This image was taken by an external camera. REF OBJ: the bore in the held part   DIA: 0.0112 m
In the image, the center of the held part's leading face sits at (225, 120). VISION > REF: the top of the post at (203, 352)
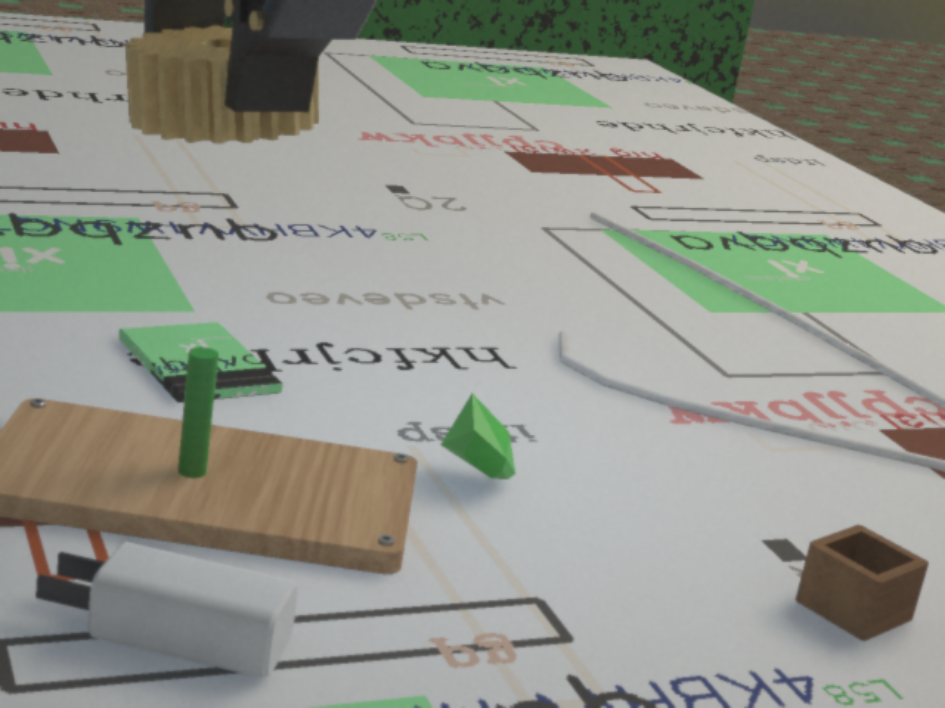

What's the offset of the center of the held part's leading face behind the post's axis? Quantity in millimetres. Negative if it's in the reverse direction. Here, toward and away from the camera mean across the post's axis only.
-0.9
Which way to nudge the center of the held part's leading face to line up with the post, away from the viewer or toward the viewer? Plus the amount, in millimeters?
away, 0.9 mm
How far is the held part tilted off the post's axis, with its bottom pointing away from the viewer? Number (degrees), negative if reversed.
-1
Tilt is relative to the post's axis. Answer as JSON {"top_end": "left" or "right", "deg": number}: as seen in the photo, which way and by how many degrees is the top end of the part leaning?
{"top_end": "left", "deg": 7}
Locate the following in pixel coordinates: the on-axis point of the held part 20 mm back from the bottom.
(222, 48)
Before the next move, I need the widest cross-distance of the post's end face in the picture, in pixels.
30 px
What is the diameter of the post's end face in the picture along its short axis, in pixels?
11 px
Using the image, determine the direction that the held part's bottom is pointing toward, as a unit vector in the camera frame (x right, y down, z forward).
[-0.02, 0.93, 0.36]
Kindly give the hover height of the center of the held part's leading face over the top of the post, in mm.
70.0 mm
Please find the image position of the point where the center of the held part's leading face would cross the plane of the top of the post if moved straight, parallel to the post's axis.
(202, 353)
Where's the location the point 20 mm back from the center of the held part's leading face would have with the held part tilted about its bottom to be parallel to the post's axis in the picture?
(232, 49)
